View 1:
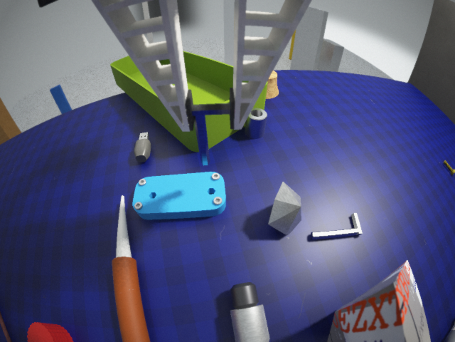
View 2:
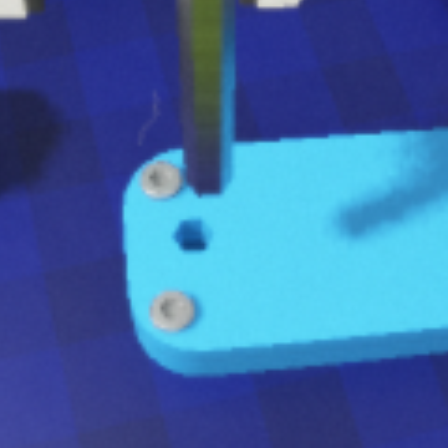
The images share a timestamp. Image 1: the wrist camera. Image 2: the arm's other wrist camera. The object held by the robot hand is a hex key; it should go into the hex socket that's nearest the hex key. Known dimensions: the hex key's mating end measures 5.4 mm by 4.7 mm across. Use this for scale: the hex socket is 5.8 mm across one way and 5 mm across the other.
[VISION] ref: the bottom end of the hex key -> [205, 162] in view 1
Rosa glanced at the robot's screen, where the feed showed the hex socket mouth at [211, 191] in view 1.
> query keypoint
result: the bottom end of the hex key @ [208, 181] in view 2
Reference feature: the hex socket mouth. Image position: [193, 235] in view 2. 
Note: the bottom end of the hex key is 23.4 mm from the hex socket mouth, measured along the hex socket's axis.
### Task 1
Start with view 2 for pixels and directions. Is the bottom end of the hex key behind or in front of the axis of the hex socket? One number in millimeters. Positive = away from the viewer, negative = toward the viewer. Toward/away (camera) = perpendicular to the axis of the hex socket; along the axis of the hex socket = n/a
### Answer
-5.3
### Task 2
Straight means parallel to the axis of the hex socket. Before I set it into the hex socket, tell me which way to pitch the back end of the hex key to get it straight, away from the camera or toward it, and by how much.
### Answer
Toward the camera by 5°
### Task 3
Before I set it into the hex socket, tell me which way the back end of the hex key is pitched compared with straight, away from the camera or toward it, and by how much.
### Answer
Away from the camera by 5°
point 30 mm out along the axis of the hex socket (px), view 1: [207, 161]
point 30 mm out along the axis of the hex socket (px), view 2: [189, 110]
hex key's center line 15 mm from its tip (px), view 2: [207, 95]
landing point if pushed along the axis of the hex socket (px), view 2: [209, 270]
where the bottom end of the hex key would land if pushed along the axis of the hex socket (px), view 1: [208, 184]
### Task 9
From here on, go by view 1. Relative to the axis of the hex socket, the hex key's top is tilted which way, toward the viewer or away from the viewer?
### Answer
toward
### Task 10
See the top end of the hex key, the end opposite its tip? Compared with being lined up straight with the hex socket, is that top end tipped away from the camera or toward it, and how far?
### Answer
Toward the camera, 5 degrees.
